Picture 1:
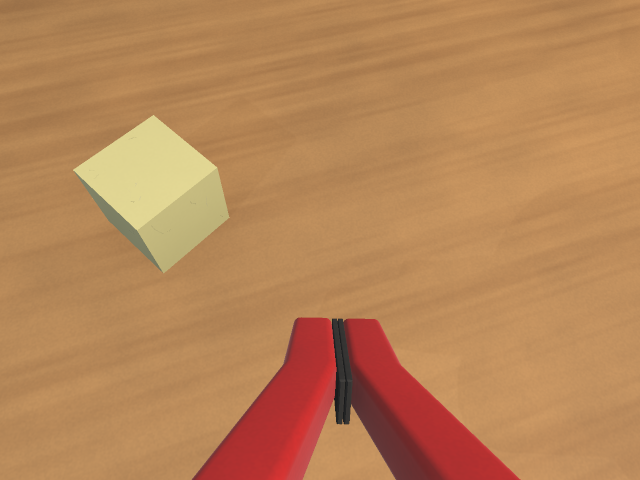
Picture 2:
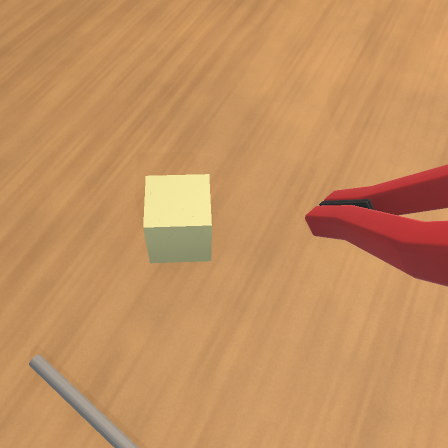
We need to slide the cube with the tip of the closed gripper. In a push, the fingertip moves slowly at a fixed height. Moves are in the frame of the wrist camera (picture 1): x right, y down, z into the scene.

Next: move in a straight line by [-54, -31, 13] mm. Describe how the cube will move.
It slides, and turns clockwise by about 50° (seen from above).

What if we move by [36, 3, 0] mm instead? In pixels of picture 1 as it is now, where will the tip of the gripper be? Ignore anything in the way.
[470, 347]
